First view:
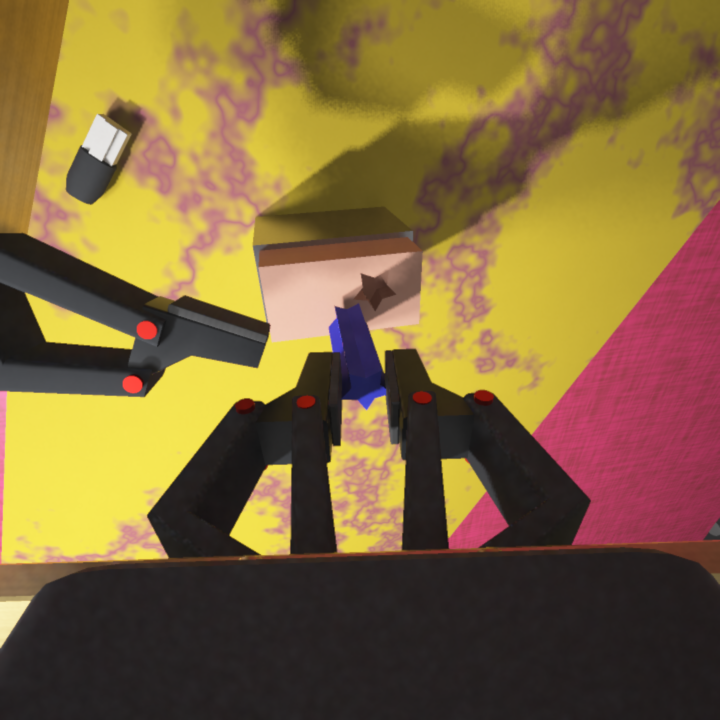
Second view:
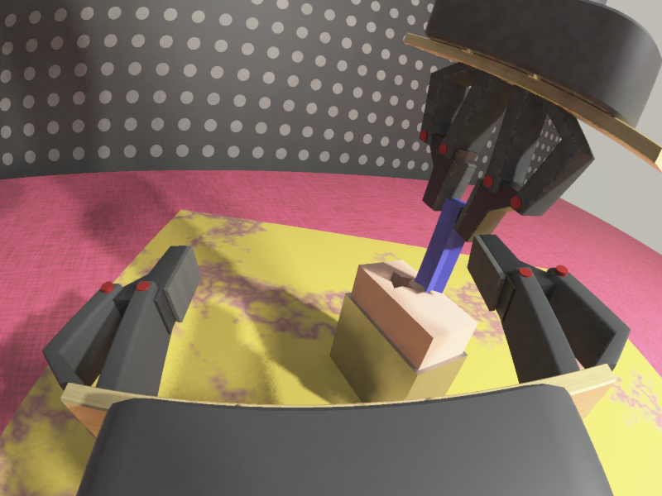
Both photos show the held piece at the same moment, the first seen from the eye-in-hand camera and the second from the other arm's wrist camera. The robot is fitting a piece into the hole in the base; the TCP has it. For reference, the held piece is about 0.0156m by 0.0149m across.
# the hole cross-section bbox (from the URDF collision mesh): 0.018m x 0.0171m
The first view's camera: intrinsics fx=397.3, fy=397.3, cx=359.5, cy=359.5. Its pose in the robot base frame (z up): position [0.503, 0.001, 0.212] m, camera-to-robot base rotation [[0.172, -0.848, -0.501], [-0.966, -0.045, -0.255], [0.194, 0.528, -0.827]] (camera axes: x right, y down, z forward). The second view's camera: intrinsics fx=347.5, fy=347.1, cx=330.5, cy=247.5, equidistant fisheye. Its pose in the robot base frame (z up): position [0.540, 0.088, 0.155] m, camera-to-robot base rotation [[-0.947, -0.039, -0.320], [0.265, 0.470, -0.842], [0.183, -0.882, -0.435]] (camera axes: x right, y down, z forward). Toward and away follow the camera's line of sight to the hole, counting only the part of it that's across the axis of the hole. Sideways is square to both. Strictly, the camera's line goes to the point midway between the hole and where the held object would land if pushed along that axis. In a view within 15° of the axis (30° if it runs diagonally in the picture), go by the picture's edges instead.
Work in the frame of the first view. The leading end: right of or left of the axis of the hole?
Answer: Left
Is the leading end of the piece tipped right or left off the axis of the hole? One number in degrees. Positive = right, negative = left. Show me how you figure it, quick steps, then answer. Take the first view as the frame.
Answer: Leading end at (347, 319)
30 mm back along its center line: (358, 361)
If it were straight, that would be at (362, 359)
The difference has a component of 4.5 px left
At about 2.99 px/mm, that's 4.5 / 2.99 = 1.5 mm
Its tail end leans asin(1.5 / 30) = 3° that way, so its leading end points right
Final answer: 3
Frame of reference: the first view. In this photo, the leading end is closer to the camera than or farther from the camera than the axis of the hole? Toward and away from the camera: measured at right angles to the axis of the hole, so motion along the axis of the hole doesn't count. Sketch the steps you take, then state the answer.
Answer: The first view: leading end at (347, 319), hole at (374, 290)
The second view: leading end at (429, 285), hole at (399, 280)
Let g be the gap along the axis, d the offset away from the first view's camera, and s the offset to the right in the first view
s ≈ -14.8 mm
In the first view it looks 4.3 mm out along the axis: 0.44 g + 0.89 d + 0.09 s = 4.3
In the second view it looks 2.5 mm out along the axis: 0.88 g + 0.44 d + 0.18 s = 2.5
Solving: g = 3.6 mm, d = 4.6 mm
Final answer: Farther
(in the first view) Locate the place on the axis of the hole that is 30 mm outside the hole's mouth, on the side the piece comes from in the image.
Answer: (395, 324)
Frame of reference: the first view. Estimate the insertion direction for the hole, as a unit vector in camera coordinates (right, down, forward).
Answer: [-0.19, -0.53, 0.83]
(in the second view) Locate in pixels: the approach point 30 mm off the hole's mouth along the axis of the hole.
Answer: (415, 228)
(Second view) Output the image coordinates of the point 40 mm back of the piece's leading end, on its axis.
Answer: (458, 214)
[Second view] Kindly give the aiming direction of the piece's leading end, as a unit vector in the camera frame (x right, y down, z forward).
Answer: [-0.22, 0.86, 0.46]
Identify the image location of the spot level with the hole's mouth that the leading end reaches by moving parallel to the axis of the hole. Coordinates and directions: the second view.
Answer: (427, 290)
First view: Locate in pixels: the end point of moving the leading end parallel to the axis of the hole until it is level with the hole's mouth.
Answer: (345, 315)
